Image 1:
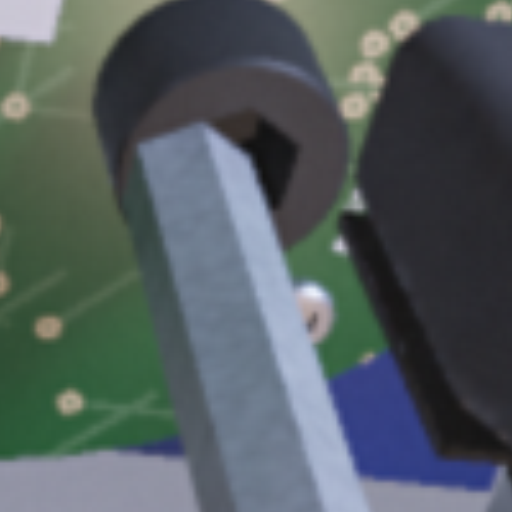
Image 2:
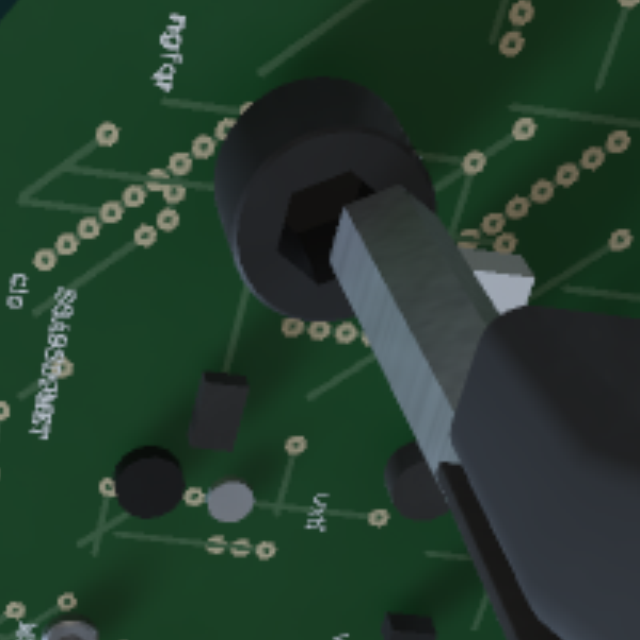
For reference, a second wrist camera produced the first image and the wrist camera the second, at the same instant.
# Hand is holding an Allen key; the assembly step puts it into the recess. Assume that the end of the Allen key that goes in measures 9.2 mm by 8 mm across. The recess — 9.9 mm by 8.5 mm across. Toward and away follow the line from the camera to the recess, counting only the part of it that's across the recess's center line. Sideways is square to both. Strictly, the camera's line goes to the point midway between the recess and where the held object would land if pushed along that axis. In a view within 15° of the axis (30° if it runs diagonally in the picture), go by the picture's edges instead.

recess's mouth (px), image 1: (232, 170)
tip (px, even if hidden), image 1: (184, 177)
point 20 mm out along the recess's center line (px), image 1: (286, 317)
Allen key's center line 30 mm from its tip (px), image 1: (255, 419)
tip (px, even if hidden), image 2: (382, 236)
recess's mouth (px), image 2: (334, 228)
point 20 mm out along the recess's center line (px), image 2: (382, 334)
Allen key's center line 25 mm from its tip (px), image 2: (455, 368)
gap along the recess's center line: 1 mm
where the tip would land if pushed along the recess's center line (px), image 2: (379, 230)
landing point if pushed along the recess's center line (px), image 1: (181, 168)

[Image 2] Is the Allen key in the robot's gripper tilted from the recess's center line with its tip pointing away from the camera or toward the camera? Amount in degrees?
away, 0.5°

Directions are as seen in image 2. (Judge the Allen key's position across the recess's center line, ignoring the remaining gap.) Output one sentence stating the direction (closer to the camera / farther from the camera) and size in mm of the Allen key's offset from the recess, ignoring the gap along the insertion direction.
The Allen key is 2 mm farther from the camera.

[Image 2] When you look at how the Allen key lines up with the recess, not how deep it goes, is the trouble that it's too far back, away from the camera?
Yes
